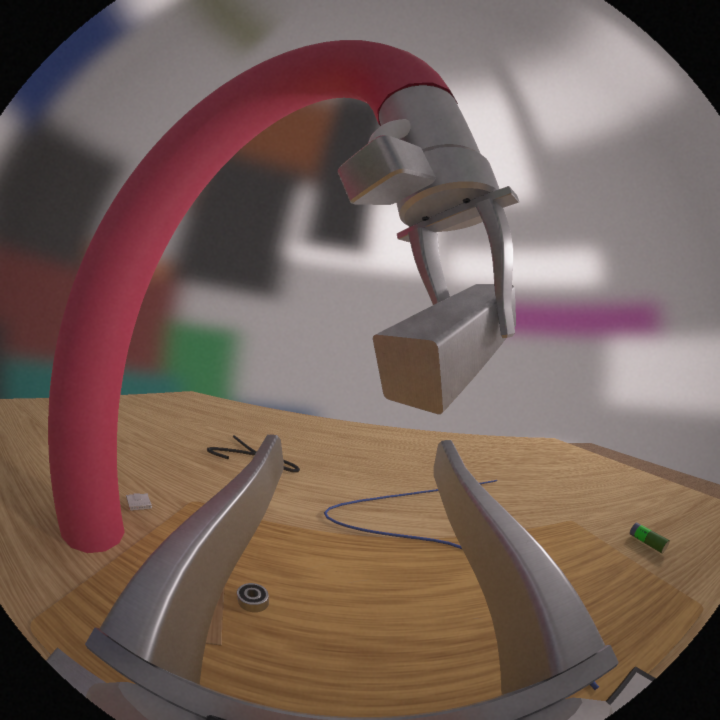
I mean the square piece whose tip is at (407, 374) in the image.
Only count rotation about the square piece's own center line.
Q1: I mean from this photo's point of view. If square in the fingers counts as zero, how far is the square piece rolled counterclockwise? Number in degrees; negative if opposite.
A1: -12

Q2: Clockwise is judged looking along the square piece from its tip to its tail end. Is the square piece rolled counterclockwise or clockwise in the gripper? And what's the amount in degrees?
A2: 12° clockwise

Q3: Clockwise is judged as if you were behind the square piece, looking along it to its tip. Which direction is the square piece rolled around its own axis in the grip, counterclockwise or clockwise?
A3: Counterclockwise

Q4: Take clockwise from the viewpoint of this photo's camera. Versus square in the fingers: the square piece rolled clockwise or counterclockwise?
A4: Clockwise
